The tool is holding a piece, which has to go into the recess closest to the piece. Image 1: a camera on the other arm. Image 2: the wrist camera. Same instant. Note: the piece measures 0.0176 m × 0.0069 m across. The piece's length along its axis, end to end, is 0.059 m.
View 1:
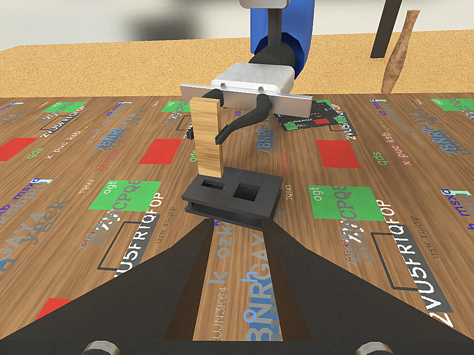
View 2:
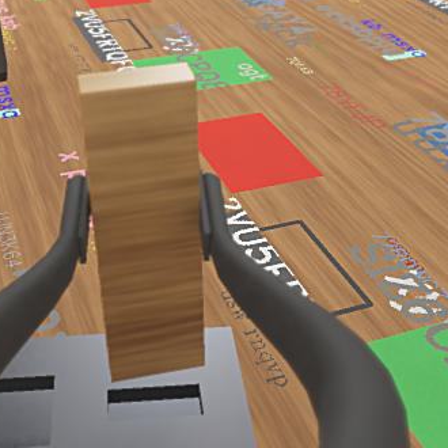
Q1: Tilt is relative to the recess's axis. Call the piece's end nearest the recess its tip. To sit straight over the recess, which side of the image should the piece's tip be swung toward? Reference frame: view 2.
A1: Left
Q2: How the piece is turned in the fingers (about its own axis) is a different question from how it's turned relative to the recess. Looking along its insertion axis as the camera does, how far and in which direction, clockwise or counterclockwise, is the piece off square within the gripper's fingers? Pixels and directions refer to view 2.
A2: It's 9° counterclockwise off square in the fingers.
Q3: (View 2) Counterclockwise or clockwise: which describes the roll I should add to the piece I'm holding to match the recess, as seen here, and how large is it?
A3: Clockwise, 6°.
